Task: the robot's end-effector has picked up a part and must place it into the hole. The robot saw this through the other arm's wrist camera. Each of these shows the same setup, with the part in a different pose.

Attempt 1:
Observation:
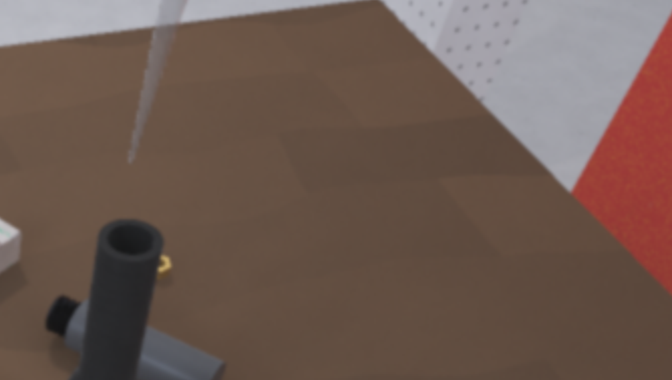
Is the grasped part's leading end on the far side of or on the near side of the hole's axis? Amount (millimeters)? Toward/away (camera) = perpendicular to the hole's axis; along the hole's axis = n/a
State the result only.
2 mm to the near side
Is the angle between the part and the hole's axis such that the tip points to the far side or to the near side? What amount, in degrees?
2° to the far side

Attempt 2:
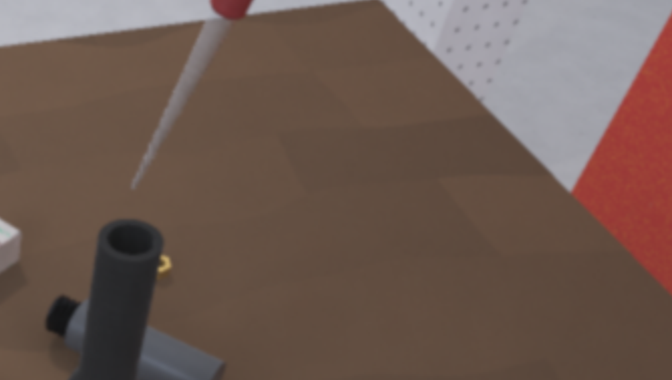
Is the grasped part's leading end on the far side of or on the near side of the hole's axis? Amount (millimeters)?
4 mm to the far side
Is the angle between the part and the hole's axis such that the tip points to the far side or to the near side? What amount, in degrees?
8° to the near side

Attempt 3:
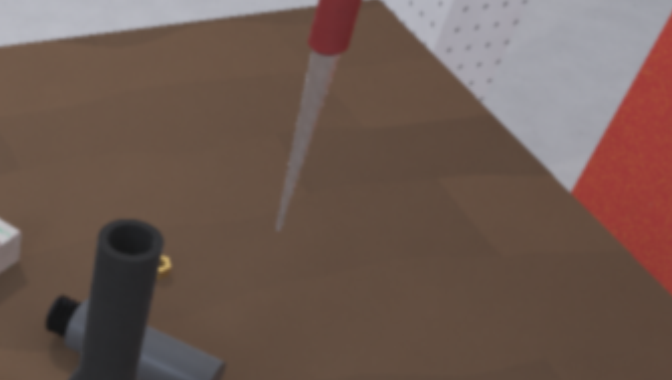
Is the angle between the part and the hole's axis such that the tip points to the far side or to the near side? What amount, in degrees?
3° to the near side

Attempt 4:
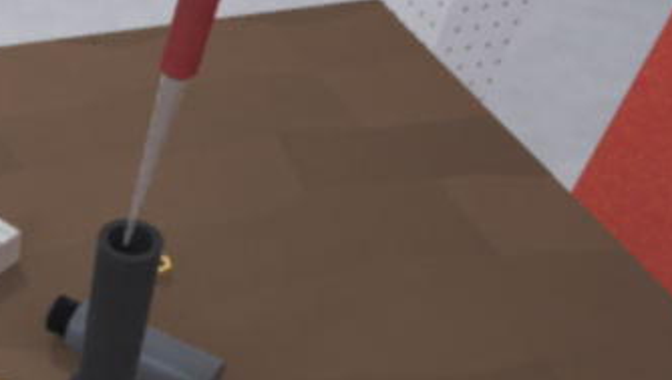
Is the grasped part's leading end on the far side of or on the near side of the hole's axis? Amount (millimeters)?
4 mm to the near side
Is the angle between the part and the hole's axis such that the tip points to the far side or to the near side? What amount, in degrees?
4° to the near side

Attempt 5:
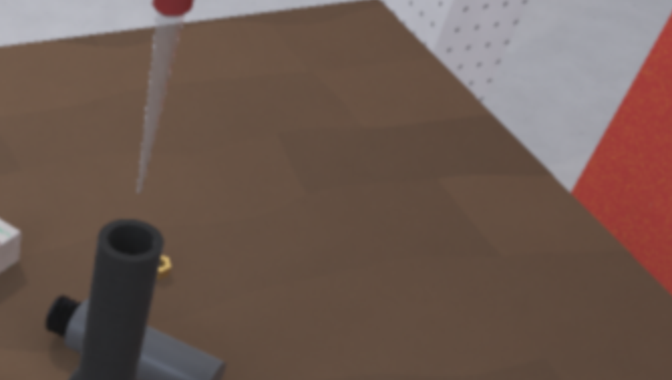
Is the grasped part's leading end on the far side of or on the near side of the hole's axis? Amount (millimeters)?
0 mm
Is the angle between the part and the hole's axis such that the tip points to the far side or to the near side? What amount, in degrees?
0°

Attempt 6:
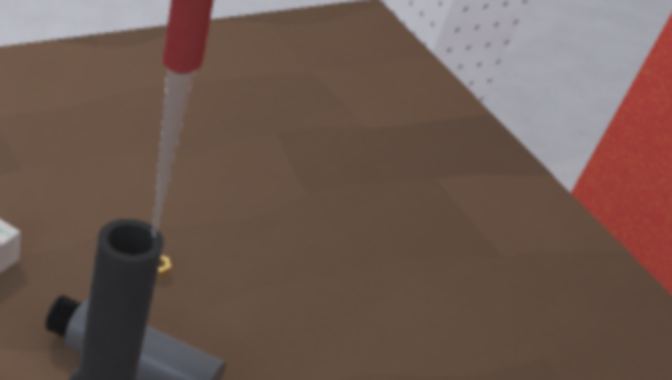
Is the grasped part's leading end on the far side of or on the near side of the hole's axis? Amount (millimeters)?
5 mm to the near side
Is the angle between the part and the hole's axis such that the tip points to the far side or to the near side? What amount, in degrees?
2° to the far side

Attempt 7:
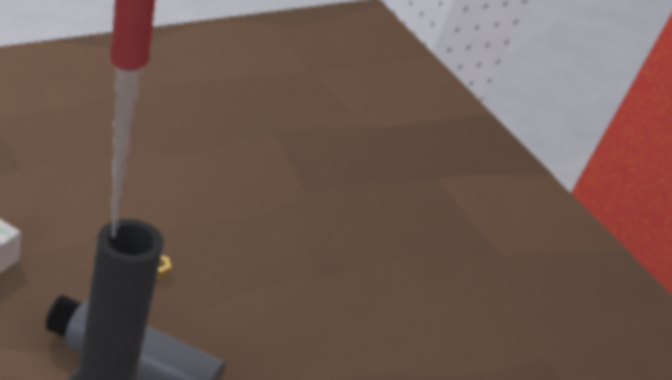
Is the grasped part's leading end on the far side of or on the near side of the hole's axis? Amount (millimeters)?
3 mm to the near side
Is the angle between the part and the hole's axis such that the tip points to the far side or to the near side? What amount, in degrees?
1° to the near side
